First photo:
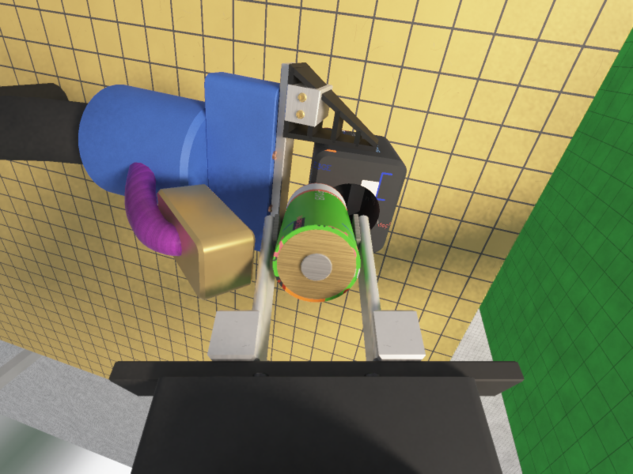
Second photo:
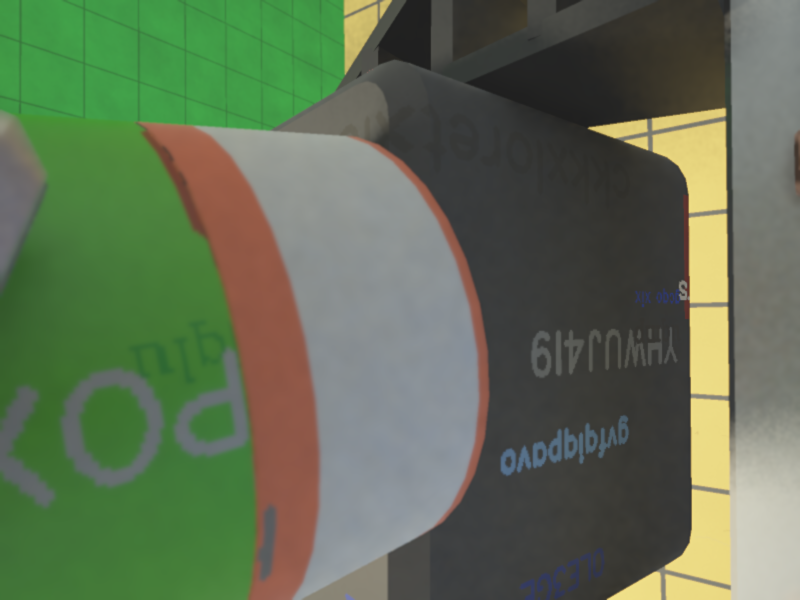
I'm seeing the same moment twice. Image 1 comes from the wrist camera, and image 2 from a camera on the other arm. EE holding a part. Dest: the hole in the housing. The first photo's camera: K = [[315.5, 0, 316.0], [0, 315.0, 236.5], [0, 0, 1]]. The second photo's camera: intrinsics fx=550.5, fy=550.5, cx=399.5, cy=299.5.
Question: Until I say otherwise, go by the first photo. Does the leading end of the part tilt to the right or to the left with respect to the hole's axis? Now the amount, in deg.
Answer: left, 1°
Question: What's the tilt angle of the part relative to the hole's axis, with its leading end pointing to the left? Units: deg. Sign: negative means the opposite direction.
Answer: 1
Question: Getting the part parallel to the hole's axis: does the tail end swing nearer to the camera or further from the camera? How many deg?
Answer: further, 8°
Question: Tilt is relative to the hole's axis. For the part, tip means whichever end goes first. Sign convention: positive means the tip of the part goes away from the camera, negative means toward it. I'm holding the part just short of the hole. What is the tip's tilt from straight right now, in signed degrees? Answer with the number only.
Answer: 8
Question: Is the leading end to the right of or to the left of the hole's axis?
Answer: left
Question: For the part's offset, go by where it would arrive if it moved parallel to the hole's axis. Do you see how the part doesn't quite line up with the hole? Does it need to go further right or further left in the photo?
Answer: It needs to go further right.
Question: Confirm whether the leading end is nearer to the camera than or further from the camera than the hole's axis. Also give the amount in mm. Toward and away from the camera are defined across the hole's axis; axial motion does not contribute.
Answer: nearer, 3.6 mm
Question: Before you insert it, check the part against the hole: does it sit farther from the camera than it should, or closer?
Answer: Closer
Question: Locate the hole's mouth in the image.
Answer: (347, 213)
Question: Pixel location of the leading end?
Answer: (316, 212)
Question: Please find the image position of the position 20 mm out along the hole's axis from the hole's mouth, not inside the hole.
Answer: (350, 231)
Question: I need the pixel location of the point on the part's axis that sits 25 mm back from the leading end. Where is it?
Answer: (316, 229)
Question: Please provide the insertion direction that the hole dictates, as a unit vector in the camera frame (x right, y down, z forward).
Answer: [0.00, -0.53, 0.85]
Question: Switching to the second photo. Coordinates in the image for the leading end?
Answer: (343, 339)
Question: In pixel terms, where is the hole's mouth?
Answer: (279, 338)
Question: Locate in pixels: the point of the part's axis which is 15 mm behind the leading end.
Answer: (158, 377)
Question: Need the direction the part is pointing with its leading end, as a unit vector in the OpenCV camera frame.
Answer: [0.77, -0.13, 0.63]
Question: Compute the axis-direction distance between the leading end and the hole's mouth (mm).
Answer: 2.7 mm
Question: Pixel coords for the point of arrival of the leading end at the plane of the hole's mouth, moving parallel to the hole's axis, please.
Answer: (369, 338)
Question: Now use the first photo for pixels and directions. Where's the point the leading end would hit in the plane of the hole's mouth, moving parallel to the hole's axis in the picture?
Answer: (316, 209)
